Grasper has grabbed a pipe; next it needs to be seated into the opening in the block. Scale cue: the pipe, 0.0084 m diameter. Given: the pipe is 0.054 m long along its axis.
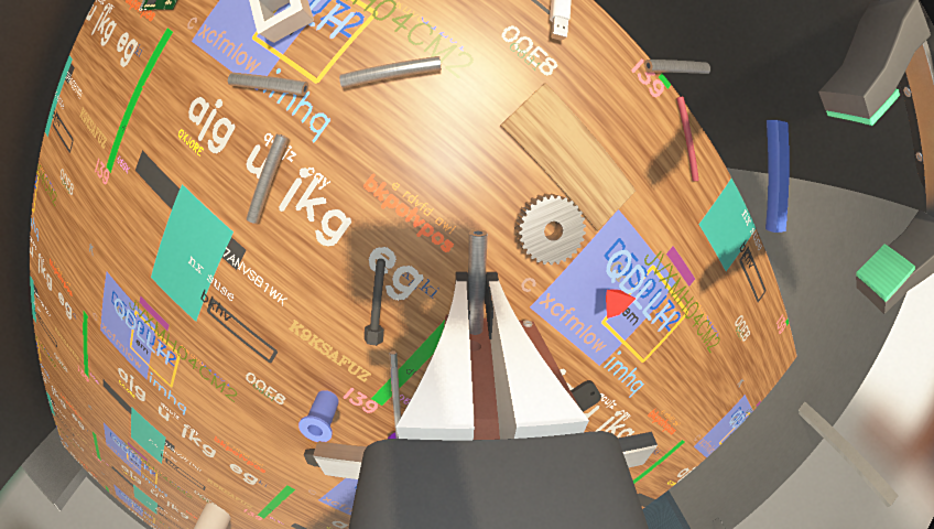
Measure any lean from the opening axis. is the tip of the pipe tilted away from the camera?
yes
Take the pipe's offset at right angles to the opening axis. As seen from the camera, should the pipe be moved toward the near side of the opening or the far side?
near
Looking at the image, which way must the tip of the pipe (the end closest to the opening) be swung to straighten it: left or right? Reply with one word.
left
